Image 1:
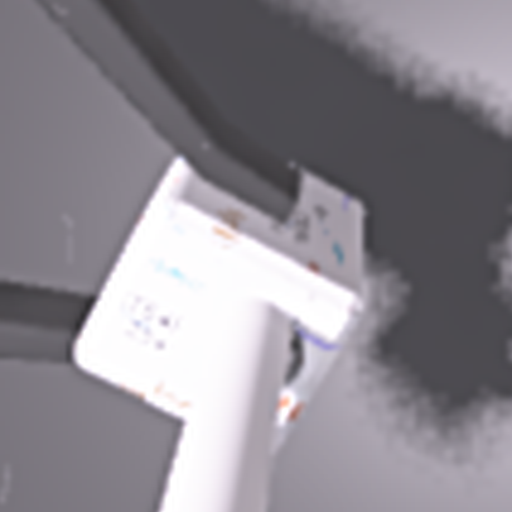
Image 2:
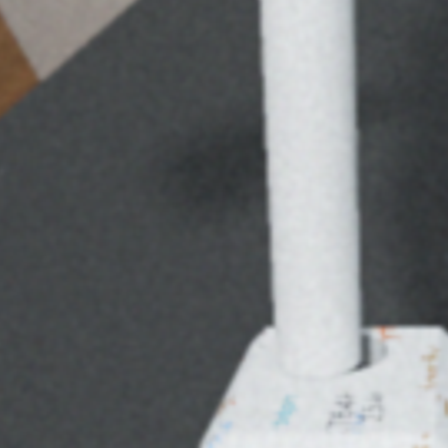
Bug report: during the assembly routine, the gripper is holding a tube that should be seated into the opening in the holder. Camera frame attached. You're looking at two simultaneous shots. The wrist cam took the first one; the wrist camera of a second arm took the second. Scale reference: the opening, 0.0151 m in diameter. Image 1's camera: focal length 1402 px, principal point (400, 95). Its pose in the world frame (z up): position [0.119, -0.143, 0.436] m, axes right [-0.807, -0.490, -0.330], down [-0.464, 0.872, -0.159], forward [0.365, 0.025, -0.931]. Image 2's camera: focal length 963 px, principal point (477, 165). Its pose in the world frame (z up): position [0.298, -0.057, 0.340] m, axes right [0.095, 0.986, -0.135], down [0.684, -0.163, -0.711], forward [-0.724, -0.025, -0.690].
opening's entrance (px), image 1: (260, 353)
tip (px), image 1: (253, 331)
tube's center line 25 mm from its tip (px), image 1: (239, 398)
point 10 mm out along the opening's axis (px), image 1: (255, 378)
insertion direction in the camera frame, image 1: [-0.02, -0.23, 0.97]
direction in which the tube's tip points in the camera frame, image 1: [-0.02, -0.24, 0.97]
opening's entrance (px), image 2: (341, 352)
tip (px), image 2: (319, 358)
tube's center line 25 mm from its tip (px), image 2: (314, 205)
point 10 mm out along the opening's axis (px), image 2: (339, 294)
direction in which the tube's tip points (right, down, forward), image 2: [-0.01, 0.97, 0.25]
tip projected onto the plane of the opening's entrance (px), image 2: (319, 360)
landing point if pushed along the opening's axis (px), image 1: (253, 330)

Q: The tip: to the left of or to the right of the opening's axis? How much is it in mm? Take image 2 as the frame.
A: left, 4 mm

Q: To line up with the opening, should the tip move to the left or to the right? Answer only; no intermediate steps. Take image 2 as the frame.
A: right

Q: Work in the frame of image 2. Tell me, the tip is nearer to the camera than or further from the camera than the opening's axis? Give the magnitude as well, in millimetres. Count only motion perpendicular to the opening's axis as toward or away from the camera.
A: nearer, 3 mm

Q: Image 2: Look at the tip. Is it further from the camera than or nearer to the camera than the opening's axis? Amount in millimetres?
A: nearer, 3 mm
